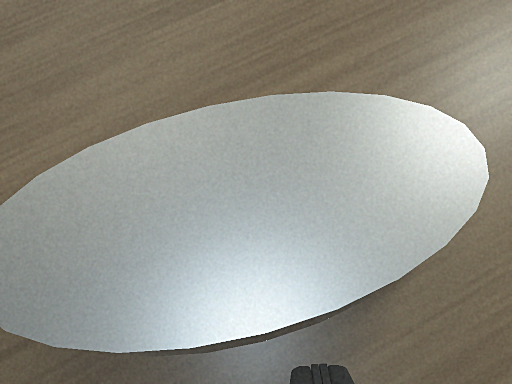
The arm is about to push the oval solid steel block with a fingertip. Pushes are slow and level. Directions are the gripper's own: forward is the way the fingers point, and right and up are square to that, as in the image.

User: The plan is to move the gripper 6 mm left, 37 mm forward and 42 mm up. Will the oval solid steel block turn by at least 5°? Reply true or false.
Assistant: true

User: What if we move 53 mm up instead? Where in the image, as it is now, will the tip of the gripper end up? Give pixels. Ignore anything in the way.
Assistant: (322, 218)

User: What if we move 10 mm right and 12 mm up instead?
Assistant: (352, 342)
